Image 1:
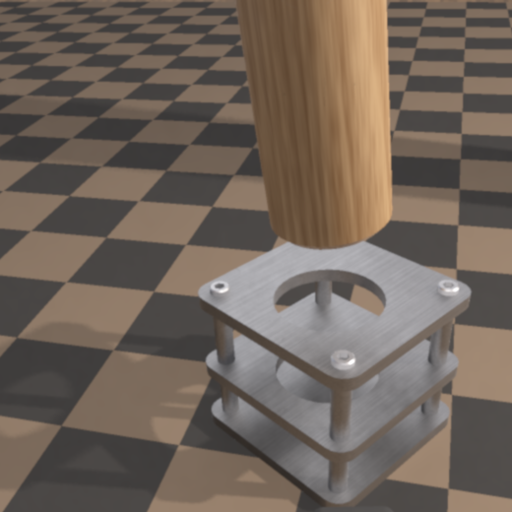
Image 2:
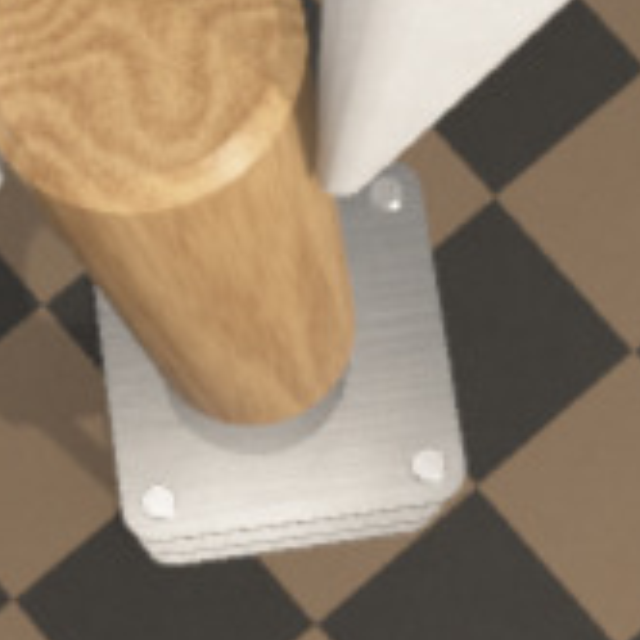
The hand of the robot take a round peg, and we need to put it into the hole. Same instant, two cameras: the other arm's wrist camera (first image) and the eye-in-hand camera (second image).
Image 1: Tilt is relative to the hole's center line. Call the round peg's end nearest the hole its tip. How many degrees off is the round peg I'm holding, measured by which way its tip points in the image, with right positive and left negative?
6°
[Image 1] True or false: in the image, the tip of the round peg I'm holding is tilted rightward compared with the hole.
True
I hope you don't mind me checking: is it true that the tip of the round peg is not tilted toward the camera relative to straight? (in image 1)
Yes
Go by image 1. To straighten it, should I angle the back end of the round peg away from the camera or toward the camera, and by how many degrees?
Away from the camera, 2 degrees
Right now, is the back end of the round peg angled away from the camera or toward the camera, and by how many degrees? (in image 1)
Toward the camera, 2 degrees
